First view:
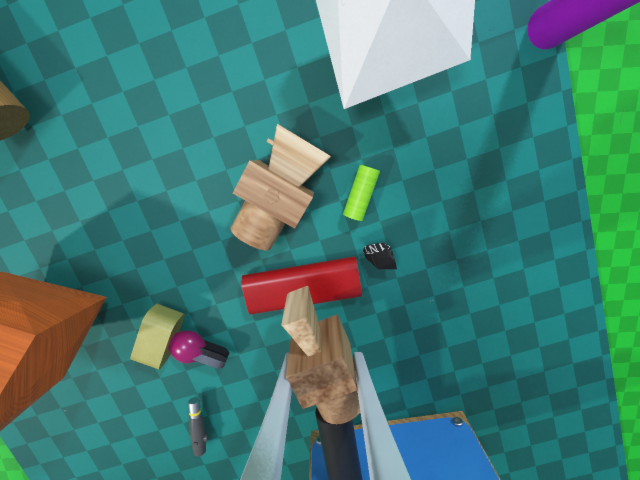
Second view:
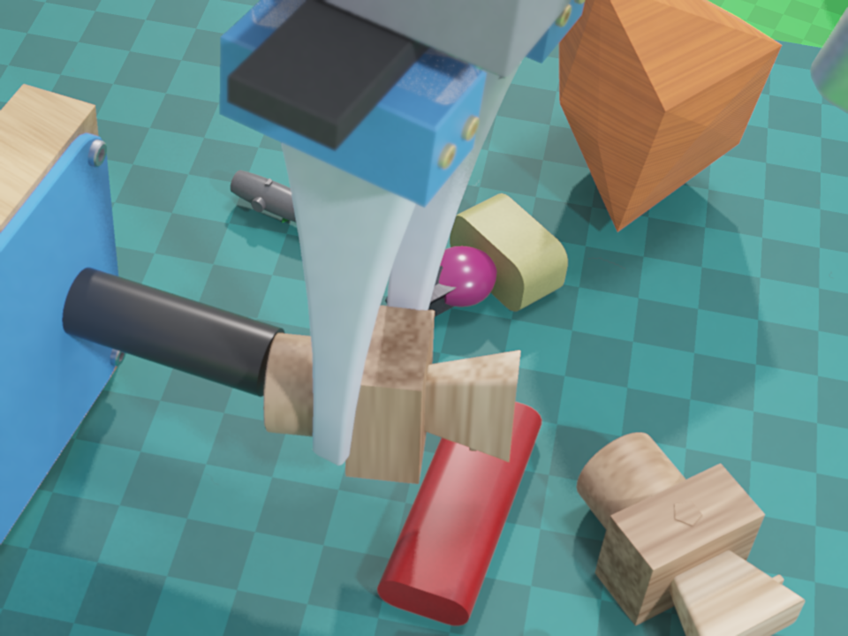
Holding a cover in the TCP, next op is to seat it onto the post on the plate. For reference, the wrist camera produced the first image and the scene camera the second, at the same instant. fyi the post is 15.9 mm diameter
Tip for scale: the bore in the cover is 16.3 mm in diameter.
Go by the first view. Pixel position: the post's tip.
(332, 409)
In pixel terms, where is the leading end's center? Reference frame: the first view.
(343, 403)
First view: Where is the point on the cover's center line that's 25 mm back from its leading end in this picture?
(322, 358)
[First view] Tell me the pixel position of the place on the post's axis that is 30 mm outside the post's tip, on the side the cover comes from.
(321, 350)
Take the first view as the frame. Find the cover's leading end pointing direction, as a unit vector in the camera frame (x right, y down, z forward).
[0.38, 0.89, 0.27]
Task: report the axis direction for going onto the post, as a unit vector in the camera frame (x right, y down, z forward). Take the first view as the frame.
[0.16, 0.96, 0.23]
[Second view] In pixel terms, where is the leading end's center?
(272, 382)
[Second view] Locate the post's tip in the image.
(271, 362)
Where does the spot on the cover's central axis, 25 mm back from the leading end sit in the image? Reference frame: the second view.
(387, 394)
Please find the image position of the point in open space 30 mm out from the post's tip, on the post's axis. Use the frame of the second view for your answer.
(399, 403)
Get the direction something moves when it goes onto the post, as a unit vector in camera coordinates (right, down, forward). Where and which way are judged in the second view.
[-0.94, -0.29, 0.17]
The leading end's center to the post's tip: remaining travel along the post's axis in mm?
3 mm
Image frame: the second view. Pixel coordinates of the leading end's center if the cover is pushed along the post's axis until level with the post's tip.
(261, 379)
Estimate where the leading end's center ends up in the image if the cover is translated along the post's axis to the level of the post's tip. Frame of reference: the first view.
(344, 408)
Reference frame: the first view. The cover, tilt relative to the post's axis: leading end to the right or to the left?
Right
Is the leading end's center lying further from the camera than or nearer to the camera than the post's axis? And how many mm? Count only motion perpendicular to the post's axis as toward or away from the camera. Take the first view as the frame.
0 mm
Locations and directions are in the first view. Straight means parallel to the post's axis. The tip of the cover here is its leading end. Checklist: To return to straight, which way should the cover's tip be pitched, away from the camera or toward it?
The tip should be pitched 2° toward the camera.
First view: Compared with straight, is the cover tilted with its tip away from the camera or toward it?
It's tilted with its tip away from the camera.
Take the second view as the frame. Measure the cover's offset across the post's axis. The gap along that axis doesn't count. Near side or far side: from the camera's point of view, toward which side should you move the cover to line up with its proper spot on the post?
Far side
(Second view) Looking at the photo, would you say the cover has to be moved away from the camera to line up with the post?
Yes
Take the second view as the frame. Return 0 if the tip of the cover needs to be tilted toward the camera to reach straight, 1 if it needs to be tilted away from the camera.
1
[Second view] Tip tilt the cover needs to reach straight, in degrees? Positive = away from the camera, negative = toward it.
+6°
